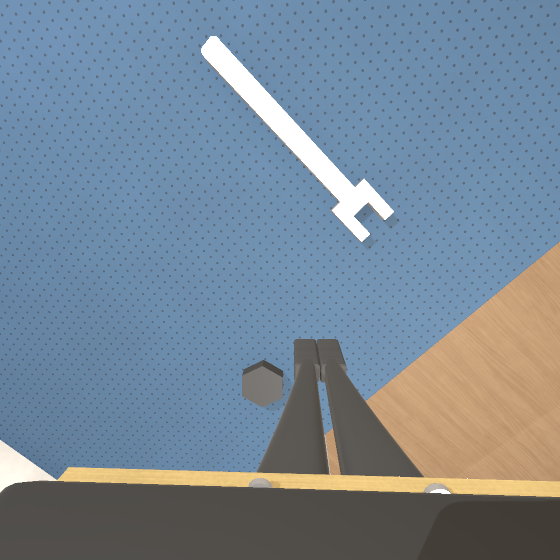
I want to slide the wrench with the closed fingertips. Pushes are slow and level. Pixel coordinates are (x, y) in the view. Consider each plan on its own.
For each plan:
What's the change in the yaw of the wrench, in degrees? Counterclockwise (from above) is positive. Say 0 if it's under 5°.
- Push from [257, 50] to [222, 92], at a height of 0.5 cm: 14
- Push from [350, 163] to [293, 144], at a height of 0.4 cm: 0
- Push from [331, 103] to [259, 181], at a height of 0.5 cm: 35
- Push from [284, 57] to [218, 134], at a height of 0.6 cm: 28
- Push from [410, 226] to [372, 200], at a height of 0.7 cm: 0
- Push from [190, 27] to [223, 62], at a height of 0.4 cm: 0
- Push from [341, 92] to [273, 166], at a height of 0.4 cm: 27
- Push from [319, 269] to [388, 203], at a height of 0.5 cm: 20
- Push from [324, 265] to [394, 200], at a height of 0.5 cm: 22
